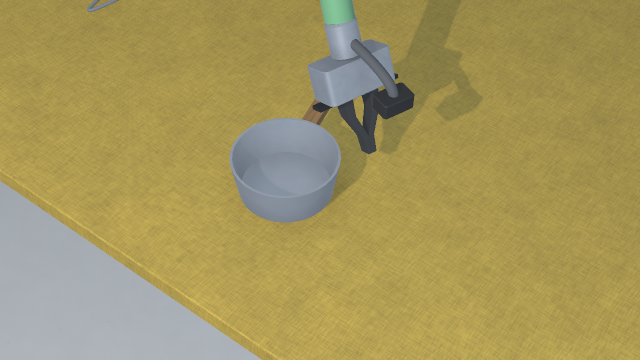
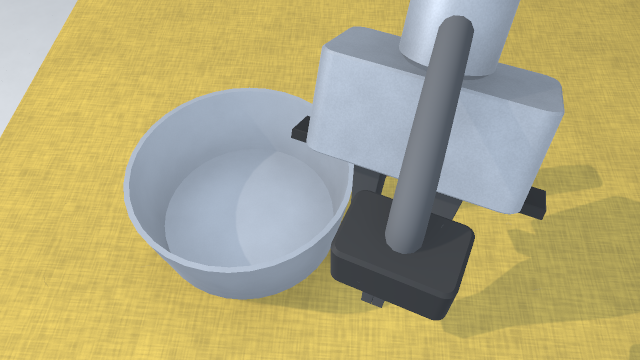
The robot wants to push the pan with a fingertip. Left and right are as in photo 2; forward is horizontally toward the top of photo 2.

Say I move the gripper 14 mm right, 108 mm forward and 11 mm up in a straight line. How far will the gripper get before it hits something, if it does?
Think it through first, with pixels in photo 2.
Path of the gripper's tip: (375, 293) to (386, 141)
Height above the table: 44 mm to 55 mm
After 73 mm, a finger hits the pan at (378, 165).
Answer: About 73 mm
